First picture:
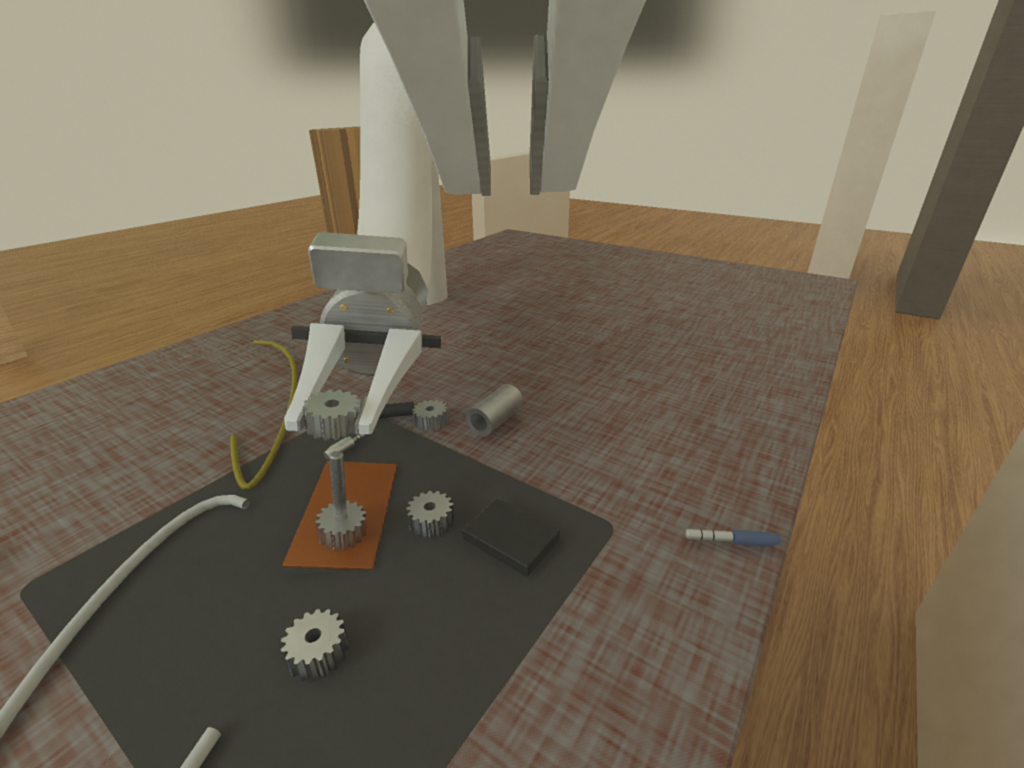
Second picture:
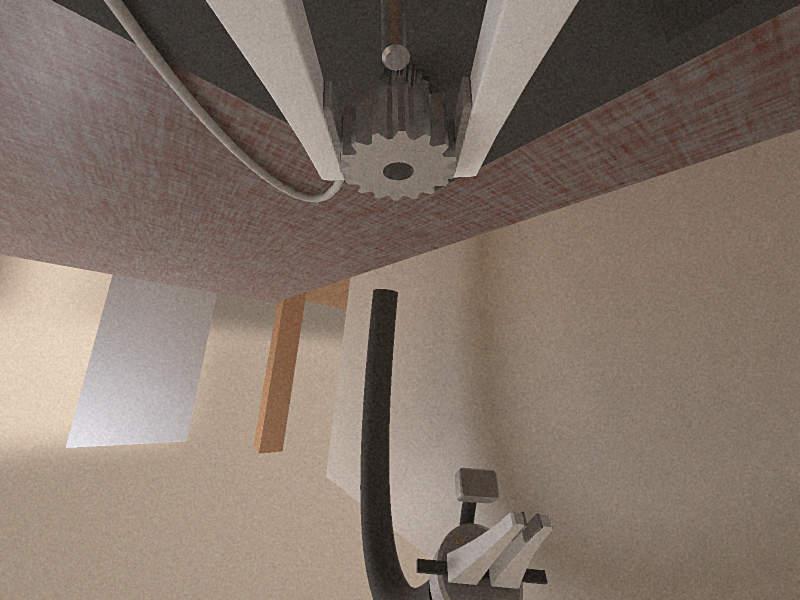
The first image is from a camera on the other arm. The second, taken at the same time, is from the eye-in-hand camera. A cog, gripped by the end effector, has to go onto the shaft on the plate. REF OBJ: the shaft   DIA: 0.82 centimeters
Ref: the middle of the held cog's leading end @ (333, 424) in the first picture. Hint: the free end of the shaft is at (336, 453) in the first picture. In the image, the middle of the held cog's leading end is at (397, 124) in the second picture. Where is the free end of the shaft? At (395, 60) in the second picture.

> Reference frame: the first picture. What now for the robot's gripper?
It's lined up and straight, so guide it straight on.
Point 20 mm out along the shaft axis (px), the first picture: (333, 426)
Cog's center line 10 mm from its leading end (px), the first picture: (332, 410)
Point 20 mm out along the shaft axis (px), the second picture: (397, 120)
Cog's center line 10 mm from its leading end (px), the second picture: (398, 156)
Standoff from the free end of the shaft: 21 mm
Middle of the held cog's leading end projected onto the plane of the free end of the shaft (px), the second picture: (396, 60)
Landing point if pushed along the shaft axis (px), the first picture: (336, 453)
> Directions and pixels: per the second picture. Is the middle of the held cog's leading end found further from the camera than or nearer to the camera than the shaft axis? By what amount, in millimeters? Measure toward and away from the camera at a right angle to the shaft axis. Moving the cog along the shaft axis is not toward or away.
0 mm
